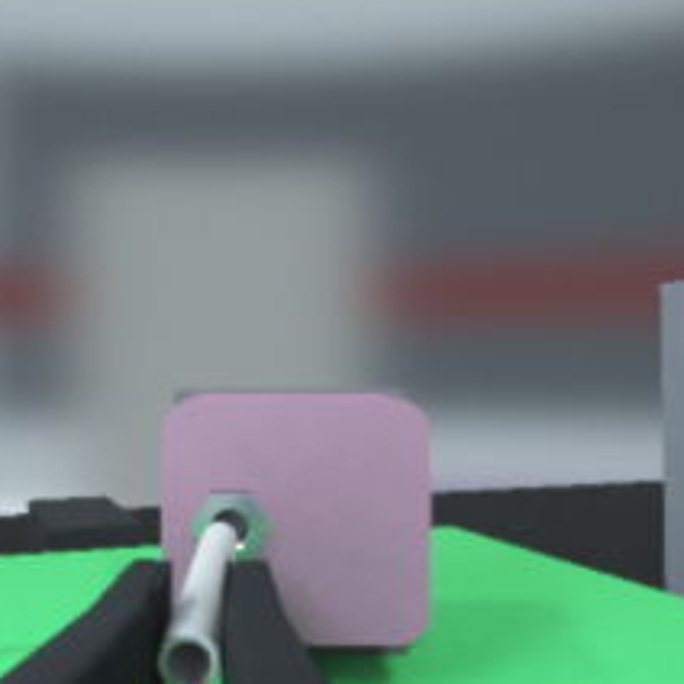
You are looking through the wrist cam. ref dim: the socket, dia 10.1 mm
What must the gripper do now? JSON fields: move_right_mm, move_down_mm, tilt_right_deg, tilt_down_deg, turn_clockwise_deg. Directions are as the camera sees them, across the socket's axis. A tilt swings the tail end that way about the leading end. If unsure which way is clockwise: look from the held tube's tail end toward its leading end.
{"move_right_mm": 2.5, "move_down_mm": -2.3, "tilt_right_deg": 0, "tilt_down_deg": 1, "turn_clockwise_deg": 0}

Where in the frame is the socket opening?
(230, 528)

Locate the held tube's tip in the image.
(219, 540)

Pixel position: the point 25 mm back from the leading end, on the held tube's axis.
(215, 558)

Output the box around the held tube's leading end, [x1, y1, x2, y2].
[202, 523, 237, 557]

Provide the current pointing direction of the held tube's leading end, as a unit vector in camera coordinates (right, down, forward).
[0.05, 0.05, 1.00]

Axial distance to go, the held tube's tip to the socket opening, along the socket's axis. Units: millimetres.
Can't tell exactly from nearly end-on: roughly 0 to 8 mm. A side view would help.

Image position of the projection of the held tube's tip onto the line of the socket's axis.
(229, 531)

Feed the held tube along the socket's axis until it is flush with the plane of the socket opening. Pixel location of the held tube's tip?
(220, 537)
